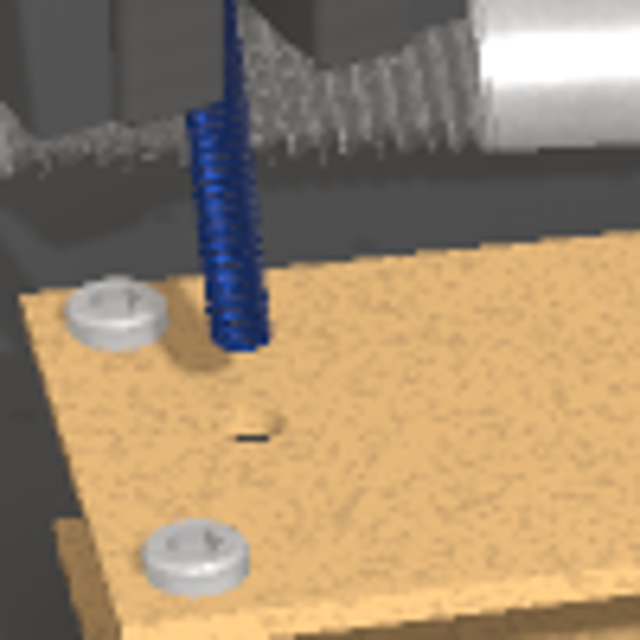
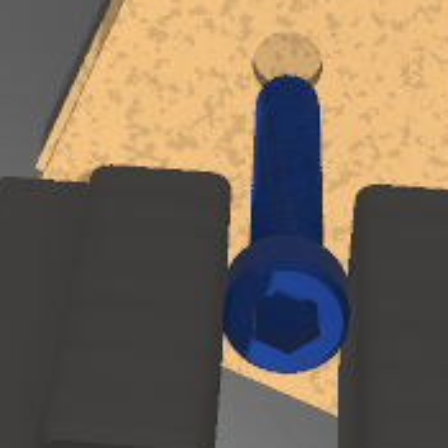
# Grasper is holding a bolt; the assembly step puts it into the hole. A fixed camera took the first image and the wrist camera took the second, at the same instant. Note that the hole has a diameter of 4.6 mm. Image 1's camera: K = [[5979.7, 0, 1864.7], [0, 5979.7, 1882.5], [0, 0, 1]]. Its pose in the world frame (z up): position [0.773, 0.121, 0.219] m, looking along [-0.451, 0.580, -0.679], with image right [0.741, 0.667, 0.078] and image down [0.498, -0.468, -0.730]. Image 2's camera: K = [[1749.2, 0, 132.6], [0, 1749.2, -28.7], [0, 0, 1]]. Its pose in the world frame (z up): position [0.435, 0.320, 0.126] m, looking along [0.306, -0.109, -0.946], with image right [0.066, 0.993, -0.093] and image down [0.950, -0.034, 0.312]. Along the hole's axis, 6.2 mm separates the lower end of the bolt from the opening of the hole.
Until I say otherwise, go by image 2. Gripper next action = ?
It's lined up and straight, so guide it straight in.
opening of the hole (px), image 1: (249, 424)
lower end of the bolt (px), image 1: (241, 338)
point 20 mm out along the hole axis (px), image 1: (214, 134)
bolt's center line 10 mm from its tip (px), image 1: (225, 192)
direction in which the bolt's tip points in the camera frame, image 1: [-0.09, 0.73, 0.68]
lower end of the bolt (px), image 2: (287, 102)
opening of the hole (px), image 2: (287, 64)
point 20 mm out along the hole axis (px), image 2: (283, 197)
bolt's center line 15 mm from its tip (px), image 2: (286, 210)
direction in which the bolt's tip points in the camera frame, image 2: [0.09, -0.32, 0.94]
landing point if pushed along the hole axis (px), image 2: (288, 66)
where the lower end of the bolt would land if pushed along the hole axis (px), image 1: (251, 425)
